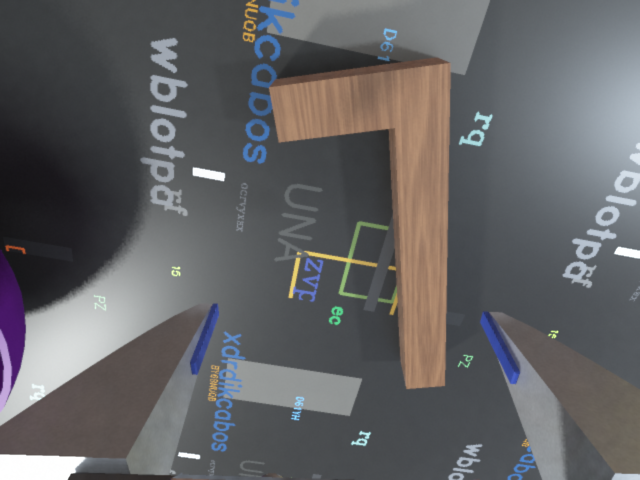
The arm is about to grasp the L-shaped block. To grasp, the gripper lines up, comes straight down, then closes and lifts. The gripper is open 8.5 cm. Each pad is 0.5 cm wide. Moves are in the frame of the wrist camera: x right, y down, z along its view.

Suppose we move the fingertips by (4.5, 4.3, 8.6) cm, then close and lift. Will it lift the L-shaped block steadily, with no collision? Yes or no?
Yes

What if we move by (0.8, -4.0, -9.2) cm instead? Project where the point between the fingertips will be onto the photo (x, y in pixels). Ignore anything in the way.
(487, 85)

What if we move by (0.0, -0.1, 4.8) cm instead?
(342, 290)

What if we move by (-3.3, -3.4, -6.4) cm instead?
(185, 178)

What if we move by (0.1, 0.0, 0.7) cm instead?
(352, 309)
